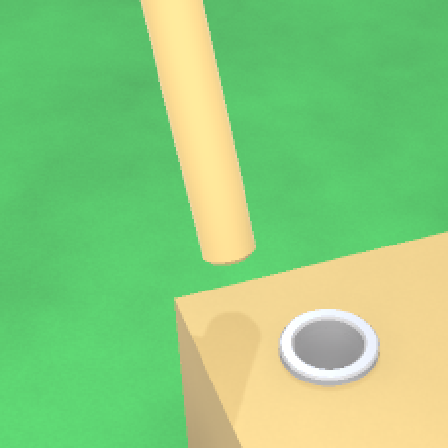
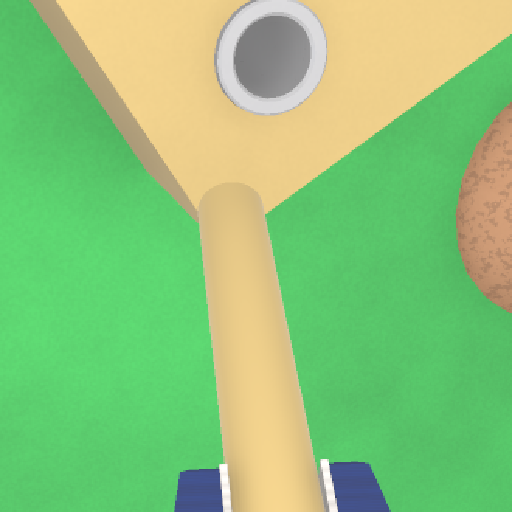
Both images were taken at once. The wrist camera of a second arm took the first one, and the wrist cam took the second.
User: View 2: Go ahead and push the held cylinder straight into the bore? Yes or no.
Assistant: No. Tilt the held cylinder's back end 14° to the right and 14° toward the top of the picture, pivoting on its tip. Move the held cylinder 9.2 mm to the right and 19.4 mm toward the top of the picture. Then push it straight in.
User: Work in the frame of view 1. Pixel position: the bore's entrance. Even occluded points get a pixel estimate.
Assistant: (329, 341)
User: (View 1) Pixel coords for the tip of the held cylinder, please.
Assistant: (230, 255)
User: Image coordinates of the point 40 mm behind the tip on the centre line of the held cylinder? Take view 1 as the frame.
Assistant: (178, 27)
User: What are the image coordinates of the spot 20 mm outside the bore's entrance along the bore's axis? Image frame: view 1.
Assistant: (332, 253)
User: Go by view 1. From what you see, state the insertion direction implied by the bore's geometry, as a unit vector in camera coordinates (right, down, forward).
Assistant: [-0.09, 0.75, 0.65]
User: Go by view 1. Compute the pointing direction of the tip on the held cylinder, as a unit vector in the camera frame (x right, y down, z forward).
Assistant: [0.13, 0.90, 0.43]
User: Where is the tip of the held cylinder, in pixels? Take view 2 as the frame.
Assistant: (229, 206)
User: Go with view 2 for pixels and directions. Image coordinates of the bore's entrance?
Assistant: (274, 57)
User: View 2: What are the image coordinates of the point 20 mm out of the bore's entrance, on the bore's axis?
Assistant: (332, 84)
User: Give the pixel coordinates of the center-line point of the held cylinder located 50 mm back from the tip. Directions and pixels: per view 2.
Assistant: (269, 459)
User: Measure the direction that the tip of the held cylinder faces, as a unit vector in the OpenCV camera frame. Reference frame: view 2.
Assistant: [-0.02, -0.60, 0.80]
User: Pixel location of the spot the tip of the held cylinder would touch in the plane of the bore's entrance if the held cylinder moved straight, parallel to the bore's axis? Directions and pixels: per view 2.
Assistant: (211, 190)
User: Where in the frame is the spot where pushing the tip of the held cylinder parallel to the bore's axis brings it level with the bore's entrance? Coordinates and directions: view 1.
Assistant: (231, 290)
